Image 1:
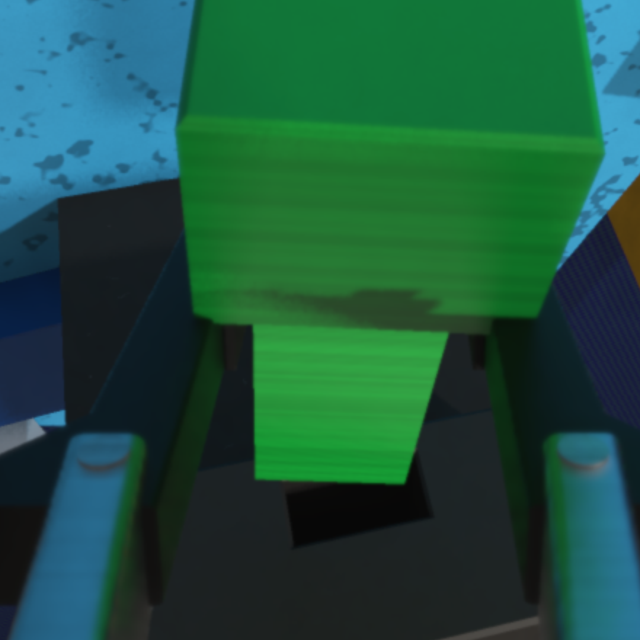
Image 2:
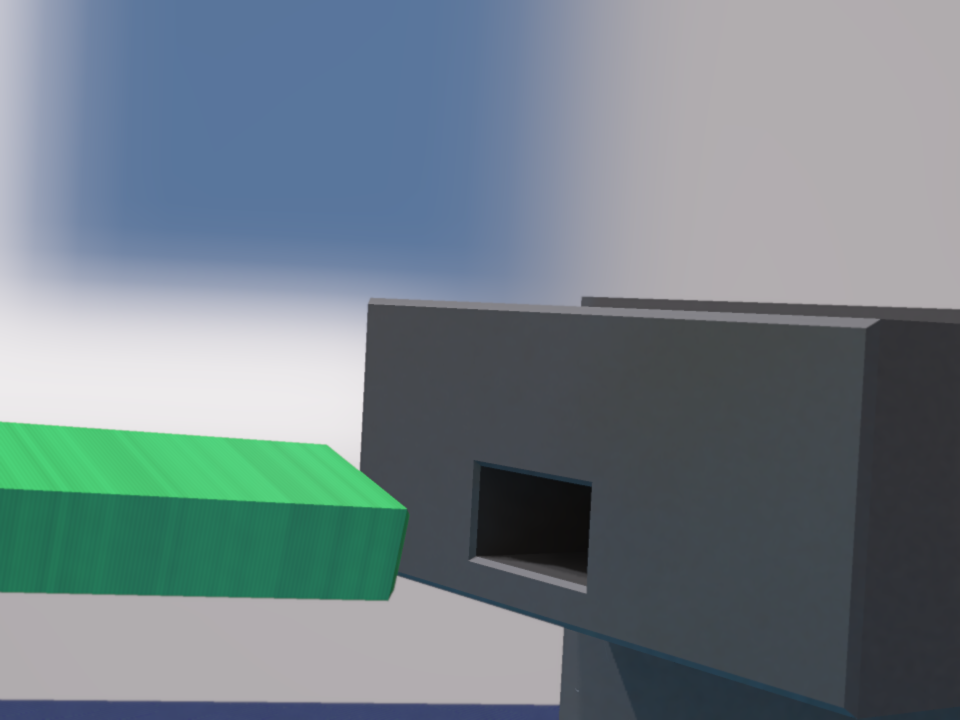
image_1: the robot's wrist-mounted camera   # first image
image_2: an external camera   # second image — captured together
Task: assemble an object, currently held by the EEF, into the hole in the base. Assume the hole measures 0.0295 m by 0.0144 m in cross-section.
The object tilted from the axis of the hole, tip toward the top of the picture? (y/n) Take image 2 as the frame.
no
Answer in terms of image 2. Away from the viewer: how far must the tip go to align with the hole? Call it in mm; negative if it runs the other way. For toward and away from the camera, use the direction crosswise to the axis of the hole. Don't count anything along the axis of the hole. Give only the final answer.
5
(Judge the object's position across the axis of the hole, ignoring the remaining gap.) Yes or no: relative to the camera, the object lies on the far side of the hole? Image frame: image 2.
No
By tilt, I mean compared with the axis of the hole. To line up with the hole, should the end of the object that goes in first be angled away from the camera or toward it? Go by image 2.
away
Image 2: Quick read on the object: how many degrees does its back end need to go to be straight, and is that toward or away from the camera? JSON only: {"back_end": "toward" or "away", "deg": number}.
{"back_end": "toward", "deg": 3.8}
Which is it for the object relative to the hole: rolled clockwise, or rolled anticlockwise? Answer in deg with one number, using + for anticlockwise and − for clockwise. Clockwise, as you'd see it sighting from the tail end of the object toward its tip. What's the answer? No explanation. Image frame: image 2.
-12.4
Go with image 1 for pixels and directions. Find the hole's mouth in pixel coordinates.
(355, 497)
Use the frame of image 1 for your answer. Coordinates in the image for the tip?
(330, 450)
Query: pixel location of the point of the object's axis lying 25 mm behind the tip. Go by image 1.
(338, 396)
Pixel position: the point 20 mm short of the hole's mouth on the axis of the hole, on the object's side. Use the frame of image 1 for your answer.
(354, 459)
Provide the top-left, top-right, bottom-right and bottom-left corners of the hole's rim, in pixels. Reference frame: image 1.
(282, 480), (414, 452), (430, 515), (293, 545)
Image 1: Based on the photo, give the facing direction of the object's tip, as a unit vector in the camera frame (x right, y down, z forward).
[-0.10, 0.61, 0.79]
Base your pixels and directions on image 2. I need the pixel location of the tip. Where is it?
(364, 519)
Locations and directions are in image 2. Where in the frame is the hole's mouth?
(527, 523)
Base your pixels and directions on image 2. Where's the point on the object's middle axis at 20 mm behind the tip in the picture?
(227, 513)
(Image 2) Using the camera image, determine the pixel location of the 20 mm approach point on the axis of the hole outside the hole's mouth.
(413, 526)
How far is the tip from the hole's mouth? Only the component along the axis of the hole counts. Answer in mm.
31 mm
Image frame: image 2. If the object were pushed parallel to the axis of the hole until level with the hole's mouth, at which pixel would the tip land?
(546, 514)
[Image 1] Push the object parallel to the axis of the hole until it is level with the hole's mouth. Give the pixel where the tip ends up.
(335, 510)
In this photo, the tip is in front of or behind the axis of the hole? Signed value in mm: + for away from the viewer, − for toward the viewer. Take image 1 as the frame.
-3
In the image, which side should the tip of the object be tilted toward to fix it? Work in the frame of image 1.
Right
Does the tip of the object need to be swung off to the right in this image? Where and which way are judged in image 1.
Yes.
